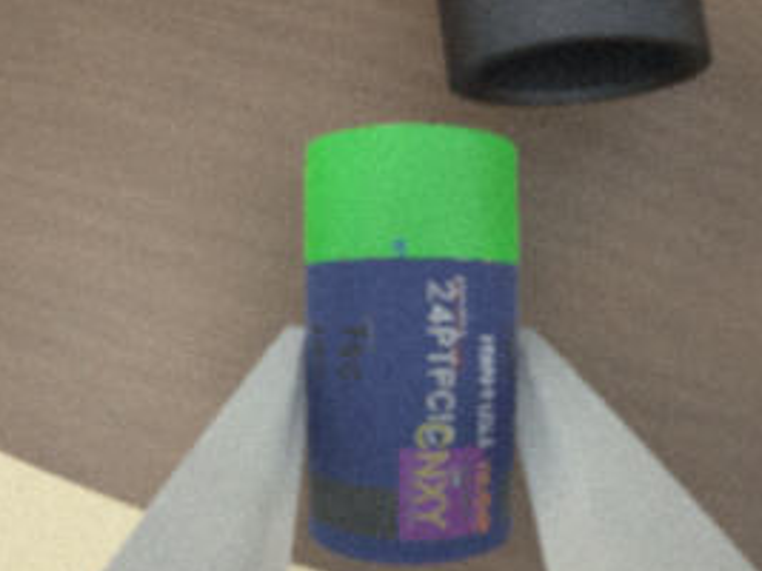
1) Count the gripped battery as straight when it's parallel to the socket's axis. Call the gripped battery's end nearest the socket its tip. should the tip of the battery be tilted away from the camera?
no

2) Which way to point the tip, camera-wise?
Toward the camera.

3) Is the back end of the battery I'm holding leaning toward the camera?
Yes.

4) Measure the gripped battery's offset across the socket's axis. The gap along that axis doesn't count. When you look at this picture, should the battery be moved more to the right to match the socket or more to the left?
right

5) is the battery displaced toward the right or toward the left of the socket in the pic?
toward the left

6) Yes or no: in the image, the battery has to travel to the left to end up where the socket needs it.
No

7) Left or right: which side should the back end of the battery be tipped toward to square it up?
Right

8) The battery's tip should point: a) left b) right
a

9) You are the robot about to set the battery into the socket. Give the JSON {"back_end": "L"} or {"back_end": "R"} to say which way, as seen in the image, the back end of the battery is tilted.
{"back_end": "L"}
